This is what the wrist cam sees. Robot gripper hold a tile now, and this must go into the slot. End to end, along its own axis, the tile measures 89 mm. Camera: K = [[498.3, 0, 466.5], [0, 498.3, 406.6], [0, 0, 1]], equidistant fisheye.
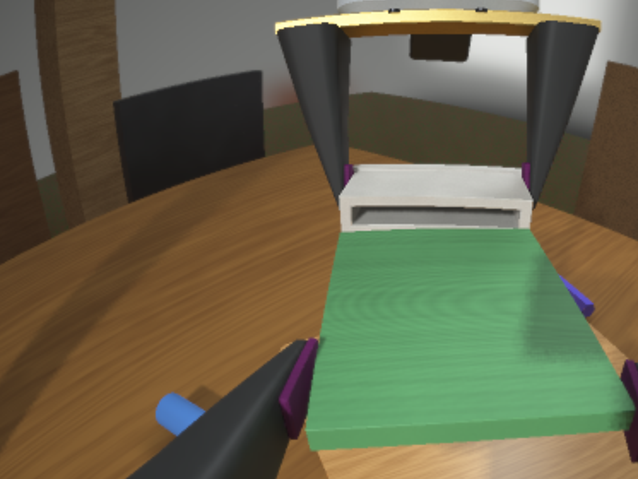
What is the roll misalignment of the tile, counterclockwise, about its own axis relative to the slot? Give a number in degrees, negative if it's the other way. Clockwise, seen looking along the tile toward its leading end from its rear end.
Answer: 0
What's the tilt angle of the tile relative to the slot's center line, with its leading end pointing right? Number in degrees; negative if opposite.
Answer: -6
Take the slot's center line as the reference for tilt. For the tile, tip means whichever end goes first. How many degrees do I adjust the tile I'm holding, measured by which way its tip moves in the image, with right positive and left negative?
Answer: 6°
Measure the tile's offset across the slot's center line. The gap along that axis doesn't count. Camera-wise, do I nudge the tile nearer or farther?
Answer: farther
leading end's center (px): (435,235)
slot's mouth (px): (435,216)
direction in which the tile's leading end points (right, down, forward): [-0.14, -0.67, 0.73]
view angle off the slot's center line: 20°
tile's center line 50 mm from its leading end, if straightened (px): (430,314)
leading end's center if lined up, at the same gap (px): (433,244)
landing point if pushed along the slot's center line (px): (437,208)
